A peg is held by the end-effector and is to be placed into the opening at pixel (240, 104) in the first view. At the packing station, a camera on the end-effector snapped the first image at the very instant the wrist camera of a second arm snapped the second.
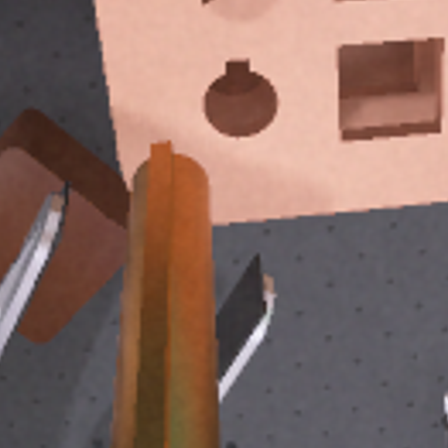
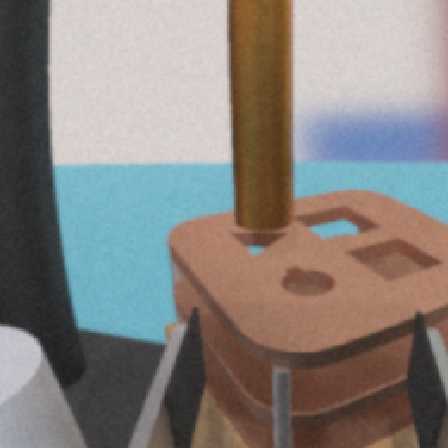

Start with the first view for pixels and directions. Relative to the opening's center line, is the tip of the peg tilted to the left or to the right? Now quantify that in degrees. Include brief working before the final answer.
Tip at (170, 187)
50 mm back along its center line: (167, 347)
If it were straight, that would be at (175, 346)
The difference has a component of 8.1 px to the left
At about 6.18 px/mm, that's 8.1 / 6.18 = 1.3 mm
Its rear end leans asin(1.3 / 50) = 1° that way, so its tip points to the right
So: 1 deg right
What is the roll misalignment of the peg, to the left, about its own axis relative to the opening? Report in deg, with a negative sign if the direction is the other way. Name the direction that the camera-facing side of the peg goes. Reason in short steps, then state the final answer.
Across its tip, its midline runs from (132, 192) to (208, 181)
Matched to the opening, that would run from (132, 190) to (209, 183)
So it's rolled about 4° to the left
So: 4
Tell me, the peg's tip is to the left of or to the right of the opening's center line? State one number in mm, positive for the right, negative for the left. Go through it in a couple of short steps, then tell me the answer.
Tip at (170, 187), opening at (240, 104)
Gap along the axis ≈ 25.9 mm
Pushed straight in, it lands at (168, 127)
Its miss has a component of 74.0 px to the left
Scale that way ≈ 4.44 px/mm
Offset = 74.0 / 4.44 = 16.7 mm
So: -16.7
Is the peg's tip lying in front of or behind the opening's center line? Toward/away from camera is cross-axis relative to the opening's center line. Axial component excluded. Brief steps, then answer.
The first view: tip at (170, 187), opening at (240, 104)
The second view: tip at (264, 219), opening at (307, 282)
Let g be the gap along the axis, d the offset away from the first view's camera, and s the offset to the right in the first view
s ≈ -16.6 mm
In the first view it looks 14.1 mm out along the axis: 0.45 g + 0.89 d + 0.08 s = 14.1
In the second view it looks 16.6 mm out along the axis: 0.87 g - 0.42 d + 0.26 s = 16.6
Solving: g = 26.1 mm, d = 4.2 mm
So: behind
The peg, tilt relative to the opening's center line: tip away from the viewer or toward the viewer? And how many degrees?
0 deg
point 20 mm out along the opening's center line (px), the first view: (248, 147)
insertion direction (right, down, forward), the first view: [-0.04, -0.55, 0.83]
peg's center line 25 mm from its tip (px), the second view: (261, 129)
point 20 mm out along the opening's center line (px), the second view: (309, 222)
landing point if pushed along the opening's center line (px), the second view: (265, 301)
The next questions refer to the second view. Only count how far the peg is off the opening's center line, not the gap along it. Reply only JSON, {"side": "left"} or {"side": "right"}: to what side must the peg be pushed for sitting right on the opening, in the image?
{"side": "right"}
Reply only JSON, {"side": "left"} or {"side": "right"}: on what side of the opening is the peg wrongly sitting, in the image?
{"side": "left"}
